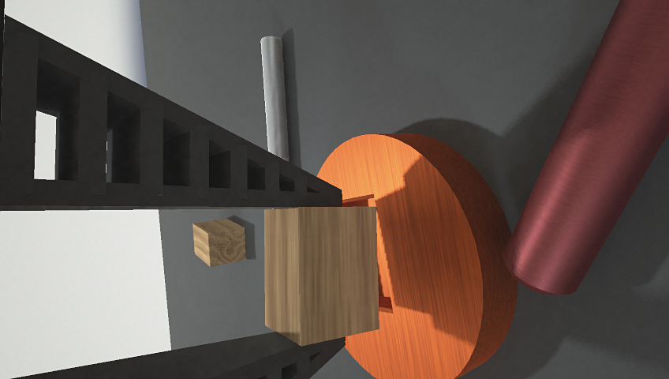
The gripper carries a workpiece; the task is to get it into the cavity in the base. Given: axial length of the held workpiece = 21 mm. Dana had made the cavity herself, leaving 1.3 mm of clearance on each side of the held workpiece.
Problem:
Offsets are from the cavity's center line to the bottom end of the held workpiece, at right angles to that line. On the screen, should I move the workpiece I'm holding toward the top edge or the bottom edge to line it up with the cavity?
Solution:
top
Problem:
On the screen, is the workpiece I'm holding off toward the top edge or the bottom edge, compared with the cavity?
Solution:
bottom
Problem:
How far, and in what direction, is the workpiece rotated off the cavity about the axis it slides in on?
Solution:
4 degrees clockwise
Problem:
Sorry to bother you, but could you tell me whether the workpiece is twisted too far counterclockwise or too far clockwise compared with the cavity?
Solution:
Clockwise
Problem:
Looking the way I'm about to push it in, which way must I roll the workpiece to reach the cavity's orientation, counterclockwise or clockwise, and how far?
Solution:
Counterclockwise, 4°.
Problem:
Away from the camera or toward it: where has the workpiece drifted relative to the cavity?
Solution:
Toward it
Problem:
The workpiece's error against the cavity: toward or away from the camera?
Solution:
Toward
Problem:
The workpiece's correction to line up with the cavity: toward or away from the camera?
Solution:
Away
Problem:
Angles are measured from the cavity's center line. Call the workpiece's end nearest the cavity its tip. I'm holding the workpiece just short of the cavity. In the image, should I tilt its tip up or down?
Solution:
Up
